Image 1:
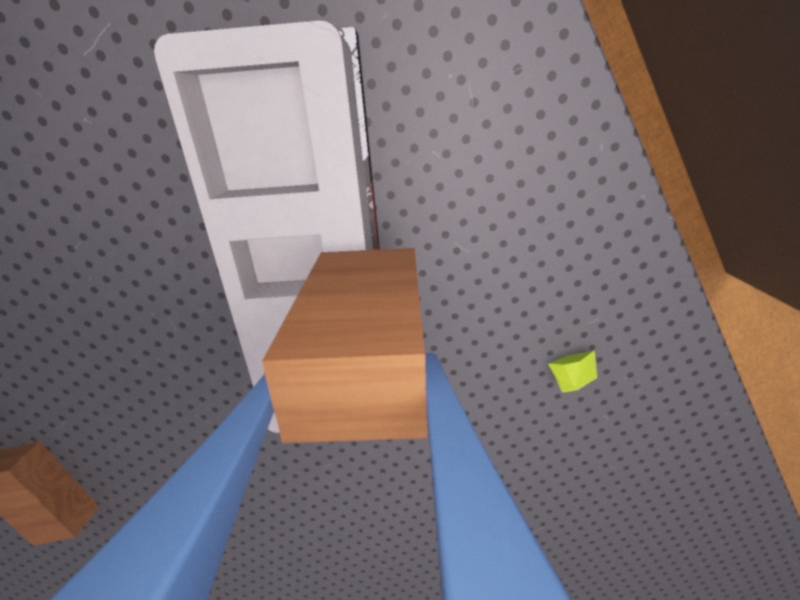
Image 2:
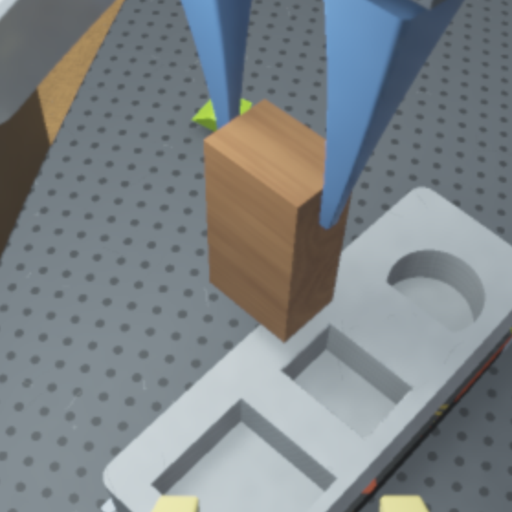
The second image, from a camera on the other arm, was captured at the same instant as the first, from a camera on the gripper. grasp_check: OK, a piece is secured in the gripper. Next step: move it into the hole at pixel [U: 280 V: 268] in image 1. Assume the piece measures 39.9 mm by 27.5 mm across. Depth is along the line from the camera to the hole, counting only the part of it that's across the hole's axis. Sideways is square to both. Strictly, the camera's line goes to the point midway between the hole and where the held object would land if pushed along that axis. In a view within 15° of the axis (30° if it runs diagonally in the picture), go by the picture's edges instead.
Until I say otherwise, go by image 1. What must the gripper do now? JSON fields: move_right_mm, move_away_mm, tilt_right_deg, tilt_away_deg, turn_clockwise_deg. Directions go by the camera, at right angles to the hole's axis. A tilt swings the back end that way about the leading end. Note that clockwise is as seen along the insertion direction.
{"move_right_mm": -38.3, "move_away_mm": 19.7, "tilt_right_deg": 0, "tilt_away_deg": 0, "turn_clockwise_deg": -1}
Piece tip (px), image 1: (370, 279)
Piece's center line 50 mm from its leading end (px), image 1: (359, 340)
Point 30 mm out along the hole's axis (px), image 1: (260, 296)
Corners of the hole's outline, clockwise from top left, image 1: (228, 241), (319, 235), (329, 294), (244, 299)
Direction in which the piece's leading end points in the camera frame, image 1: [0.00, -0.45, 0.90]
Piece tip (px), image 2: (271, 291)
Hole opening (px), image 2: (347, 378)
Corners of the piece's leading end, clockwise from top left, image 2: (209, 282), (258, 242), (332, 300), (284, 343)
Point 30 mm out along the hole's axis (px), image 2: (357, 338)
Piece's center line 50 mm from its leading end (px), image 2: (276, 208)
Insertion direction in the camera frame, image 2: [-0.05, 0.42, 0.91]
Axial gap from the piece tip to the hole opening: 13.0 mm
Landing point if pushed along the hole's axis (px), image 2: (269, 309)
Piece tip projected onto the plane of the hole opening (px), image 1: (372, 268)
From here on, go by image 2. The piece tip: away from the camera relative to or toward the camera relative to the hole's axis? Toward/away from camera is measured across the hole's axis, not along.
Away
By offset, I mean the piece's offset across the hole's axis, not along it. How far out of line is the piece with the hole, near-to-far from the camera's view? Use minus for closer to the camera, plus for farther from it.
+26.5 mm
